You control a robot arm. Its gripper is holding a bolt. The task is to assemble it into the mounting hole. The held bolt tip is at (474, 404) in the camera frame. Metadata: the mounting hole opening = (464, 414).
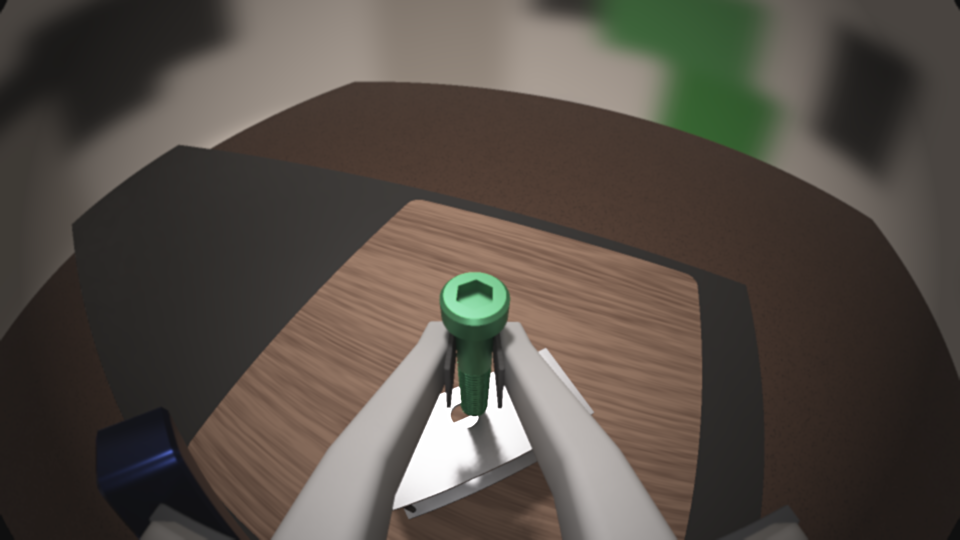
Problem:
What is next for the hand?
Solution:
Move the bolt 6.1 mm left and 1.4 mm toward the camera. Then push it straight in.
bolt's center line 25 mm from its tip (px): (474, 385)
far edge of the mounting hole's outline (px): (463, 402)
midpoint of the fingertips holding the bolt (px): (474, 340)
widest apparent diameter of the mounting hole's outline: 28 px
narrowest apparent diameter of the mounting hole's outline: 25 px
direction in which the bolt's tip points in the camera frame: [-0.02, 0.74, 0.68]
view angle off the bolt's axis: 23.4 degrees
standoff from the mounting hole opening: 11.2 mm
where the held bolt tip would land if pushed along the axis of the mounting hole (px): (474, 412)
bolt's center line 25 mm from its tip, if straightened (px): (474, 385)
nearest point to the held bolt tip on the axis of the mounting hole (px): (463, 407)
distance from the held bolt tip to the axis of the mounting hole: 6.3 mm
